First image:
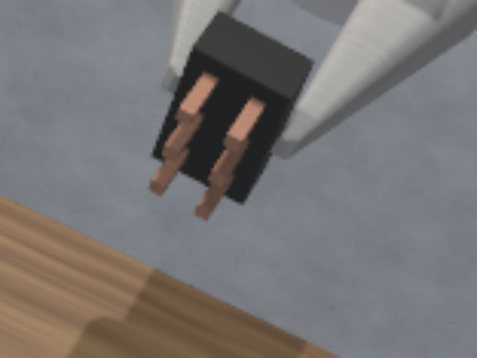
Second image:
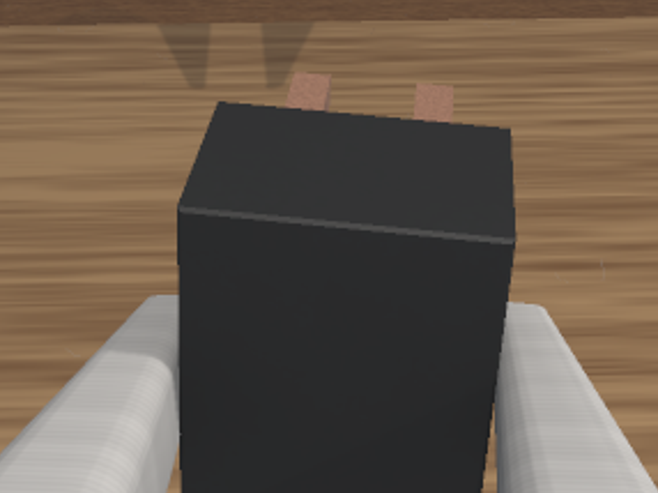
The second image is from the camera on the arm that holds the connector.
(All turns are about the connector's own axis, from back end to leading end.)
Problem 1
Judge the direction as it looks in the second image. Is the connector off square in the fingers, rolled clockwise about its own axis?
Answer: yes

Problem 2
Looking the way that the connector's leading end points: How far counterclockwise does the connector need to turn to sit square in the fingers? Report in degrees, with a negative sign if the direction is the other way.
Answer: 5

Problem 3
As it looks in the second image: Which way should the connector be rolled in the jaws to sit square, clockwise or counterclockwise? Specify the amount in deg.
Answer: counterclockwise, 5 deg
